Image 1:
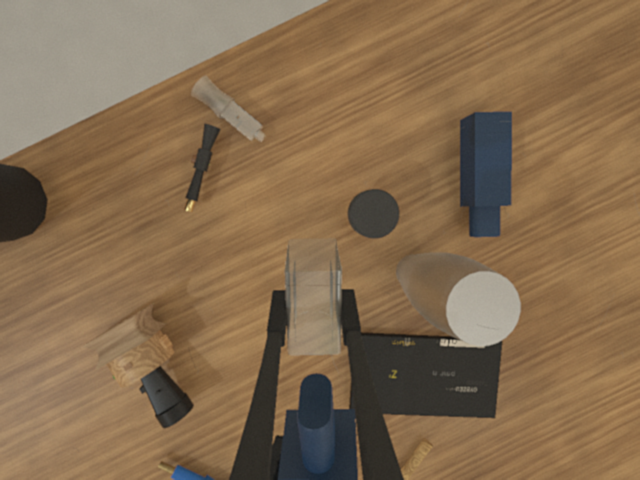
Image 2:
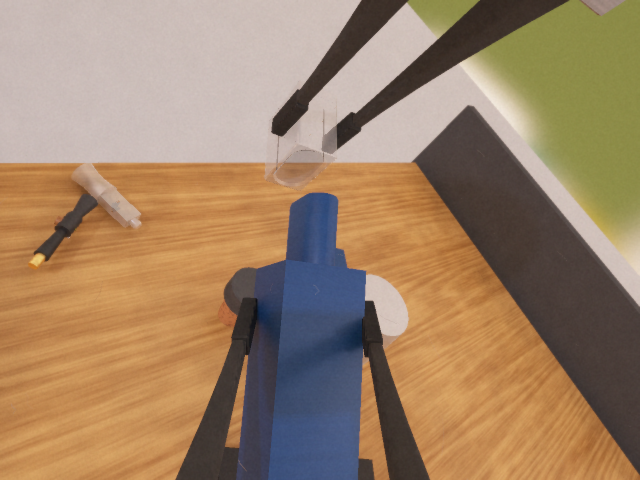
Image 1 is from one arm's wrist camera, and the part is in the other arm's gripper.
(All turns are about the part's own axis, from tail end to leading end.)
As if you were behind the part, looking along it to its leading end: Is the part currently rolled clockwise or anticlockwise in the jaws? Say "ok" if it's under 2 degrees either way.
clockwise
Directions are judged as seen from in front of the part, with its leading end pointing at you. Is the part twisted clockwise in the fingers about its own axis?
no
